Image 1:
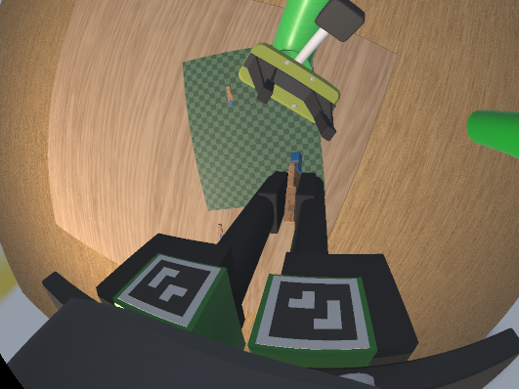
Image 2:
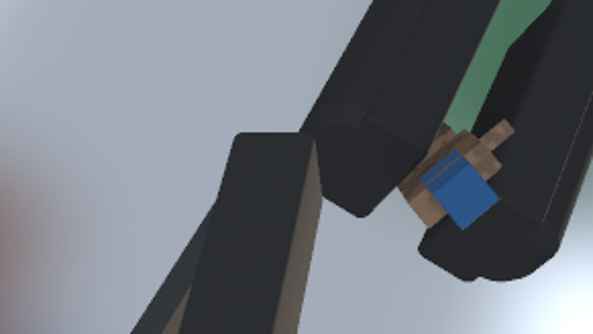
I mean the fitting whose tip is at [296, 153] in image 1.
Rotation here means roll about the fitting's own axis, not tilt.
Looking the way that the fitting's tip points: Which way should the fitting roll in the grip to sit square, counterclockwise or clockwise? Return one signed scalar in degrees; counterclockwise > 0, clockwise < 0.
-18

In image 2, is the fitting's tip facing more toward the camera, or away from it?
toward

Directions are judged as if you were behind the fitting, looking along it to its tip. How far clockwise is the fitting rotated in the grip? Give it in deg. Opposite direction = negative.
-18

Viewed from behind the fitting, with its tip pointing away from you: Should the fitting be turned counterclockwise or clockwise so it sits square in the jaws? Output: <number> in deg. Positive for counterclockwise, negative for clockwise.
-18
